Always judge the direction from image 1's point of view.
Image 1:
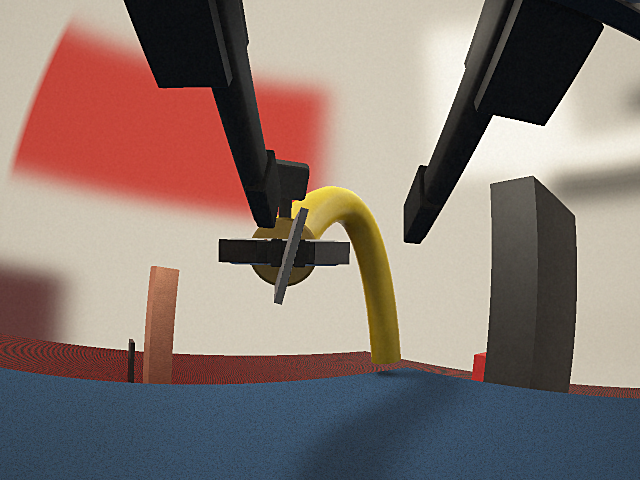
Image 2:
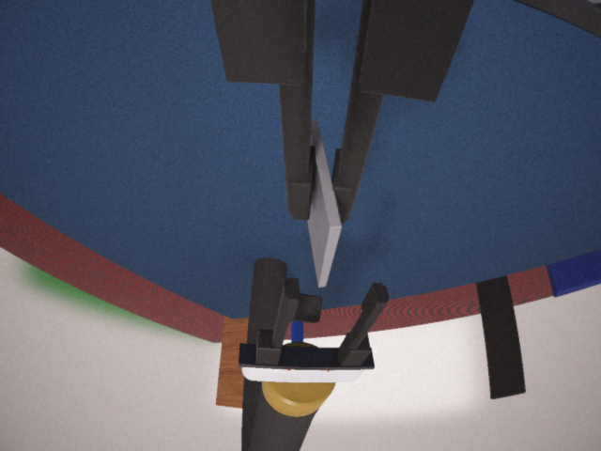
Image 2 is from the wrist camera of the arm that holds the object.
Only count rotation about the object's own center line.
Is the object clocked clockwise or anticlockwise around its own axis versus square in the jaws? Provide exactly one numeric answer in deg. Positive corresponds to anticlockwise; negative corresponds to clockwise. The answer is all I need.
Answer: -14.9
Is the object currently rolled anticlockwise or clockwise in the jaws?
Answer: Clockwise
